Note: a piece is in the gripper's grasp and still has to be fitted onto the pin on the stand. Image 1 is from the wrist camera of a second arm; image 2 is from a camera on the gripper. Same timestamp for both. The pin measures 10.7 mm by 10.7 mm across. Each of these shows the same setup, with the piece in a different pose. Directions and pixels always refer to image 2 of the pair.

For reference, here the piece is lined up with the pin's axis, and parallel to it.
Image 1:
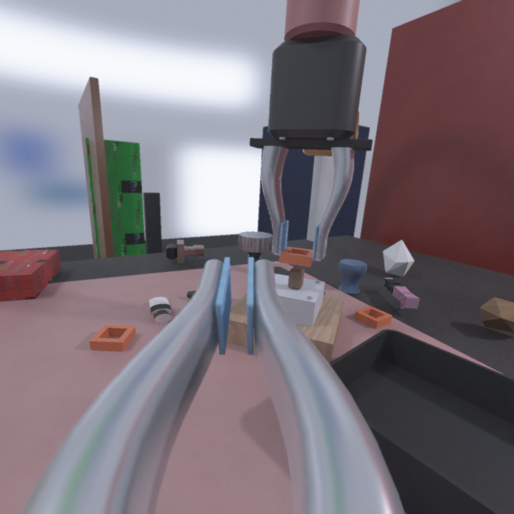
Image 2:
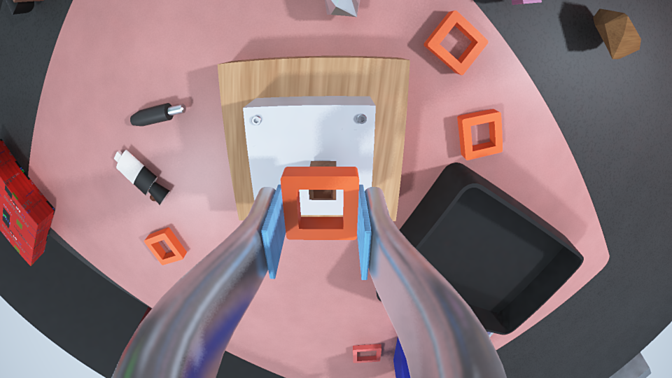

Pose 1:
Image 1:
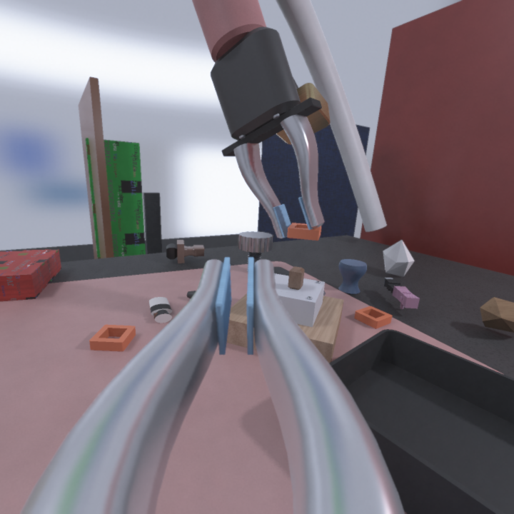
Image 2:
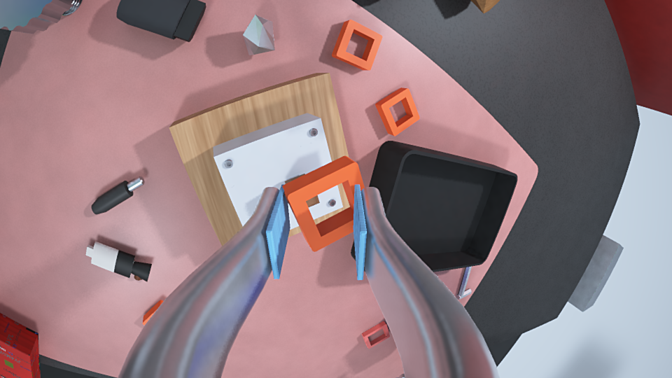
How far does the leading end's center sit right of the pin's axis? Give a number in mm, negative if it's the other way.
-1.5
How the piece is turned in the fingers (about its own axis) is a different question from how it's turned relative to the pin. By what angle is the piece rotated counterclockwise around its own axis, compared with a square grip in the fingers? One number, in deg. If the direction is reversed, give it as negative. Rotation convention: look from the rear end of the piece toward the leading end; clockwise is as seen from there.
18
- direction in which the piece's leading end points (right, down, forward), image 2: [-0.40, -0.38, 0.84]

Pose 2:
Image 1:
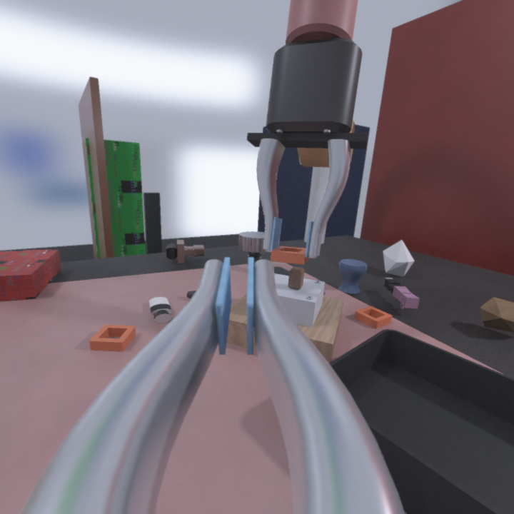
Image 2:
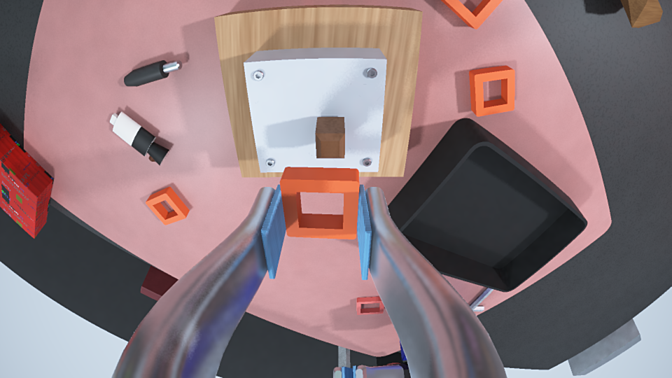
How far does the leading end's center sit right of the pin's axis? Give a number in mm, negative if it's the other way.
-2.2
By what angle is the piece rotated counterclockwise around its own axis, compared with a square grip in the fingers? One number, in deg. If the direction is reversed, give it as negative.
0
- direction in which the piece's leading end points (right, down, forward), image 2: [0.05, -0.58, 0.82]

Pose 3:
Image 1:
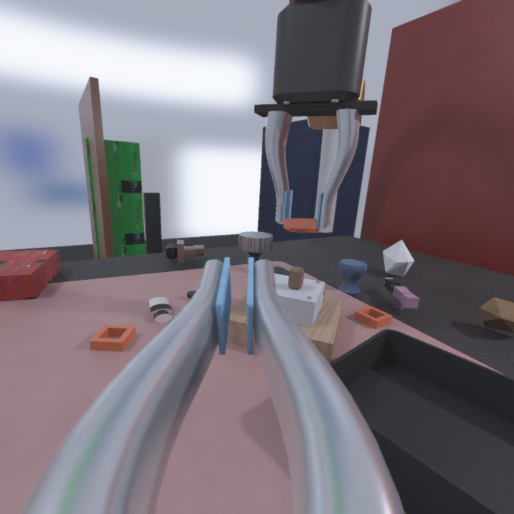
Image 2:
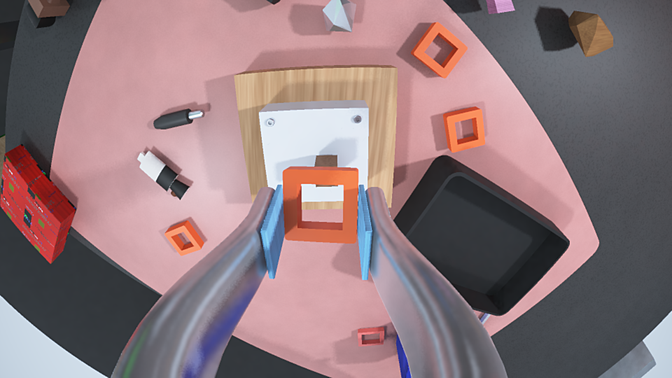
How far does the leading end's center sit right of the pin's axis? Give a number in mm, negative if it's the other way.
-0.7
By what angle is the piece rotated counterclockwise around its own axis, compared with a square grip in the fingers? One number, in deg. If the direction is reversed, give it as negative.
-1
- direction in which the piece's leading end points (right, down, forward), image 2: [0.09, -0.21, 0.97]
